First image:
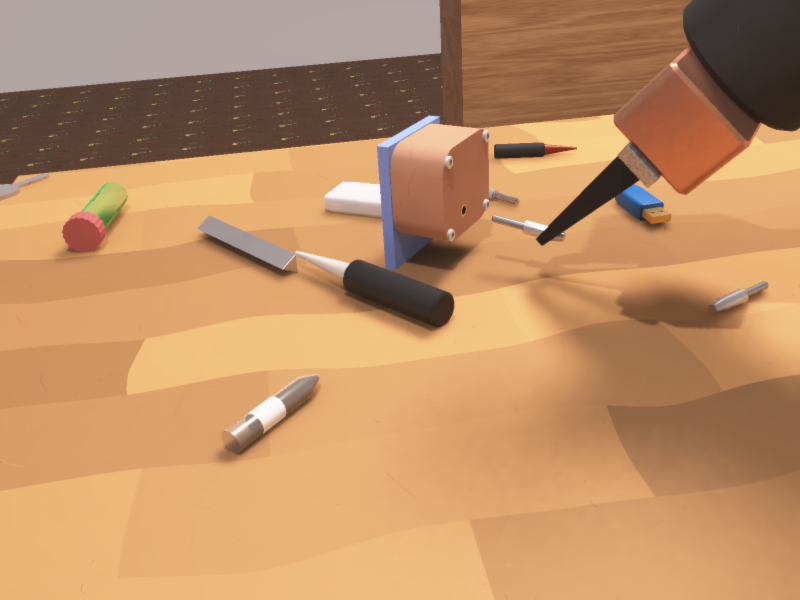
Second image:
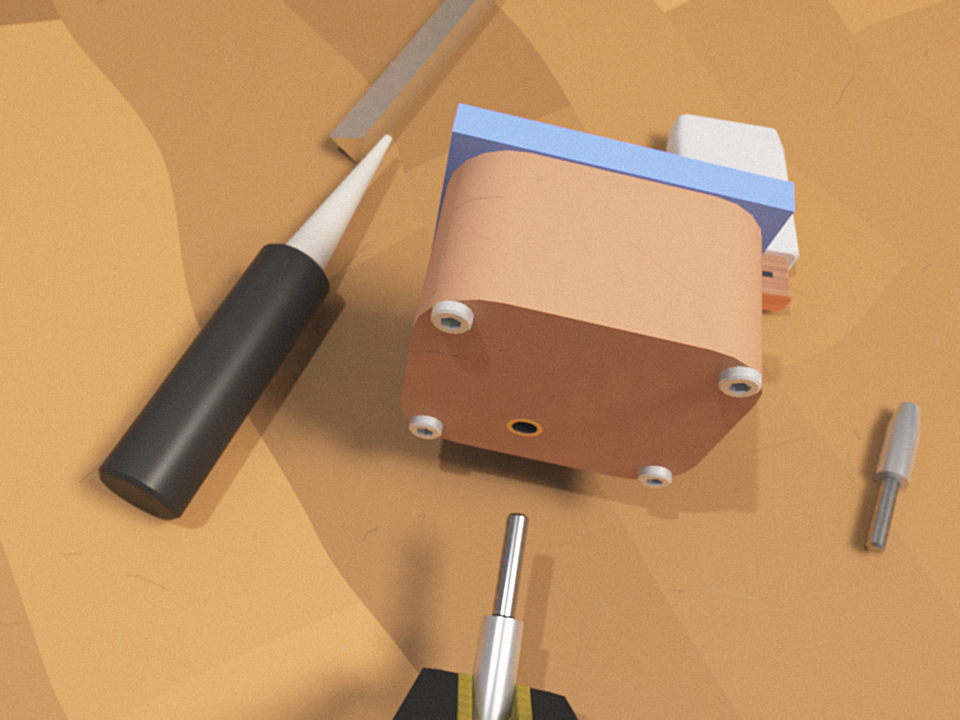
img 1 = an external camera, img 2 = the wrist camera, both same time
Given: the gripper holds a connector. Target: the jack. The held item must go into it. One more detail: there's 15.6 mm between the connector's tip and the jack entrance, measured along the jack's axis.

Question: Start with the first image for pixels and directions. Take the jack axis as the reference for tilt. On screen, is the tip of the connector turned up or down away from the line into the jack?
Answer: up
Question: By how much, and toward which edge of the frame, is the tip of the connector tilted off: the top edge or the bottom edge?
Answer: 6.0° toward the top edge
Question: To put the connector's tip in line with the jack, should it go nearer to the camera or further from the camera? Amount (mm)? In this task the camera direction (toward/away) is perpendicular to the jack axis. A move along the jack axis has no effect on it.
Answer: nearer, 2.6 mm
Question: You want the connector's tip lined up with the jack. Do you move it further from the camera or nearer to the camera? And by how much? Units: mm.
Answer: nearer, 2.6 mm
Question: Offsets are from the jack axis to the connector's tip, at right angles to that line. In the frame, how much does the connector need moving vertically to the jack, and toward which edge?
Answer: 1.8 mm, toward the top edge
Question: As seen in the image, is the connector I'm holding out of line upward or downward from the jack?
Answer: downward
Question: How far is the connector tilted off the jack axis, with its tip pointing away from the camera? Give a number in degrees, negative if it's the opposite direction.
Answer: -3.7
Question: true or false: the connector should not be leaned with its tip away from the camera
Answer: false
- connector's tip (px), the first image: [492, 218]
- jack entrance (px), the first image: [463, 210]
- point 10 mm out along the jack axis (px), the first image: [481, 212]
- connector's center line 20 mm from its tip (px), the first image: [529, 228]
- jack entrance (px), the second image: [524, 427]
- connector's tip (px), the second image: [518, 515]
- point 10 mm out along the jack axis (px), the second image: [516, 478]
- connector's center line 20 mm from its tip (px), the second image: [500, 632]
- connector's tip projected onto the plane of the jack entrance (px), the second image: [530, 435]
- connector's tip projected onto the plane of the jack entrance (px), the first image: [465, 213]
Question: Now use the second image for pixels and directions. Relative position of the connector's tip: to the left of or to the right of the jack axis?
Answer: right
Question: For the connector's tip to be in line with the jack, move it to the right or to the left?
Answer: left
